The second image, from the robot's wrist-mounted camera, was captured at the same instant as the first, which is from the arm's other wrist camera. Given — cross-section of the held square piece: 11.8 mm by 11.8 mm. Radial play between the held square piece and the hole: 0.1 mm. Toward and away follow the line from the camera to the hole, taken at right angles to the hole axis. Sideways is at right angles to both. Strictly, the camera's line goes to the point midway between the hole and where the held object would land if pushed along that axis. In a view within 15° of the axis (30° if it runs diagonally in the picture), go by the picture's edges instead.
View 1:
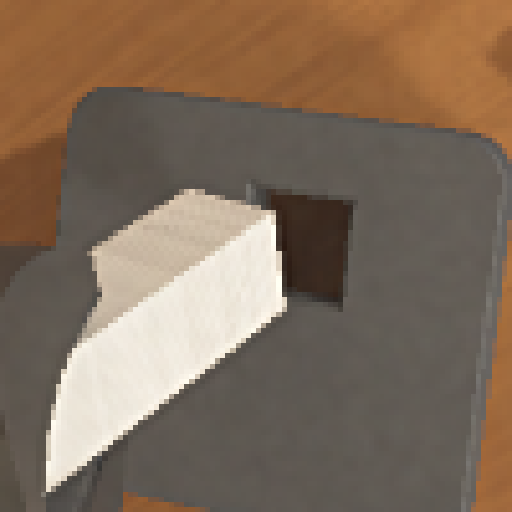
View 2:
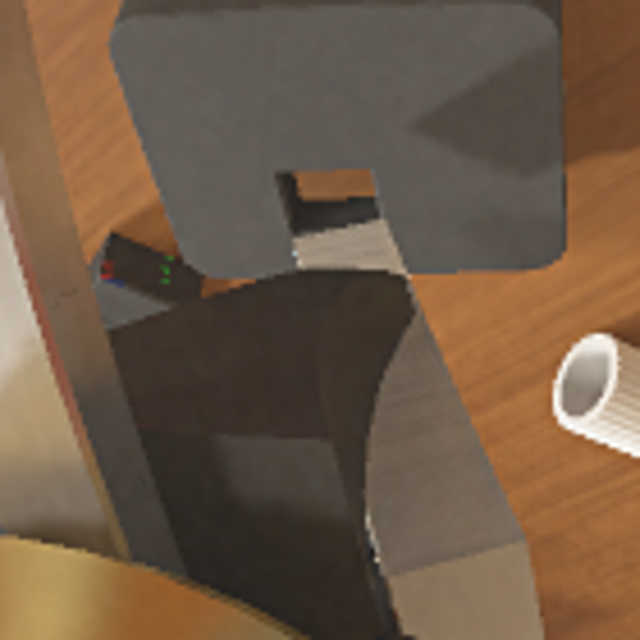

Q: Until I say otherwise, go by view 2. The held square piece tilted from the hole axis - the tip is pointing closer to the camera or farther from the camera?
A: farther
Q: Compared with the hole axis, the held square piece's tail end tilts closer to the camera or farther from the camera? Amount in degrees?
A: closer, 28°
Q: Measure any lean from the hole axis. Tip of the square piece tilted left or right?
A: Left
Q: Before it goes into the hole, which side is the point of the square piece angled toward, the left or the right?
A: It's angled toward the left.
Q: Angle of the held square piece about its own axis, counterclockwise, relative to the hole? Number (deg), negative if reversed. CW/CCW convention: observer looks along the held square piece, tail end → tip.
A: 0
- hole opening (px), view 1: (294,246)
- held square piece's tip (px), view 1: (235,248)
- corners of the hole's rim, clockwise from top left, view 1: (251,187), (349,202), (337,306), (240,290)
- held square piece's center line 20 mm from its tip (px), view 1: (112,335)
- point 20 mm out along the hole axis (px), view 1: (230,263)
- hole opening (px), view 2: (331,205)
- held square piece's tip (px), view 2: (346,271)
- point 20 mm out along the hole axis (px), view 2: (316,330)
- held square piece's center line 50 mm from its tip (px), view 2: (428,504)
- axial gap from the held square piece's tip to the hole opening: 10.8 mm
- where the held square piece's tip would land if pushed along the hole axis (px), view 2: (354,205)
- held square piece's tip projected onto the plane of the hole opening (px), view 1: (269,240)
